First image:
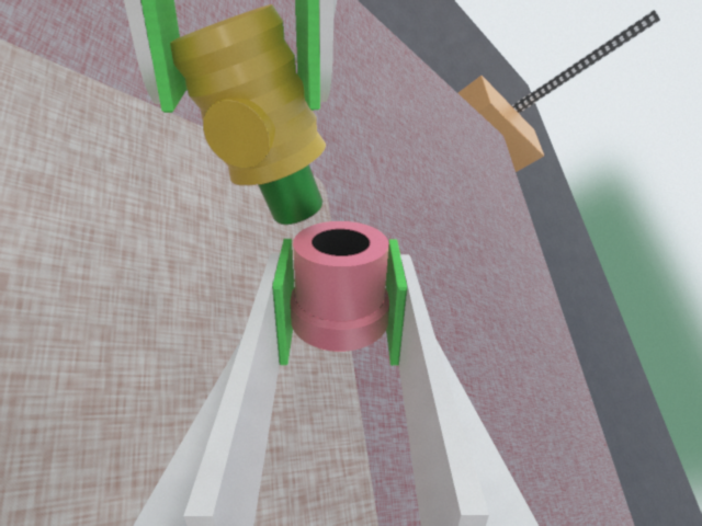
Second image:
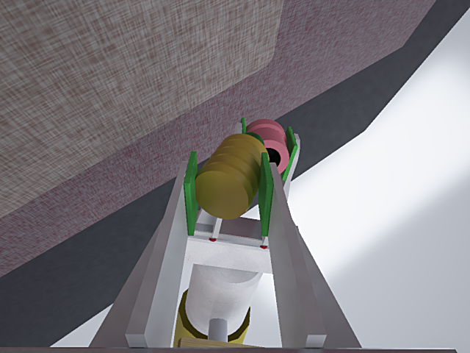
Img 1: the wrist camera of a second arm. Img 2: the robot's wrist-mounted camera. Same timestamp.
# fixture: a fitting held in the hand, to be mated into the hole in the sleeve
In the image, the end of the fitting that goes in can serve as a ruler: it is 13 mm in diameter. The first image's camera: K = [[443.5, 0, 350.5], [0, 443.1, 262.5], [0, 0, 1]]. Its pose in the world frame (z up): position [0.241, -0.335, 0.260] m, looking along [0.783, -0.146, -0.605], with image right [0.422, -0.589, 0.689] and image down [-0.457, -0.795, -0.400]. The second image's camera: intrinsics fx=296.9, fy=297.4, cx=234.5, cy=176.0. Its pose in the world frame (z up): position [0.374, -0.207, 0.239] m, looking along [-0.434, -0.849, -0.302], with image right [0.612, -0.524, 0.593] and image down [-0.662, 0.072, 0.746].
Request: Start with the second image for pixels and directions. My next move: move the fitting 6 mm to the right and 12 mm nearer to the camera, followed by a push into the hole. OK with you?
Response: Not yet. That move goes the wrong way. Swing the fitting's rear end 18° to the right and 4° further from the camera, pivoting on its leading end. Move the fitting 6 mm to the right and 12 mm further from the camera. Then slide it straight in.
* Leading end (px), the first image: (298,211)
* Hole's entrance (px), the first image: (340,241)
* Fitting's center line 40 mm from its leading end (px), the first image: (227,40)
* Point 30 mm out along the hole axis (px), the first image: (342,110)
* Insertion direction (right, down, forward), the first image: [-0.03, 0.86, 0.51]
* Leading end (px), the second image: (251,144)
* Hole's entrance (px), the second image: (267,159)
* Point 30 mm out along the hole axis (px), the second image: (274,195)
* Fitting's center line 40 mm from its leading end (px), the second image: (222,191)
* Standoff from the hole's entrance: 4 mm
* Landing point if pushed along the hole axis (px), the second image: (251,140)
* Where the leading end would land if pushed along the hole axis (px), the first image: (299,224)
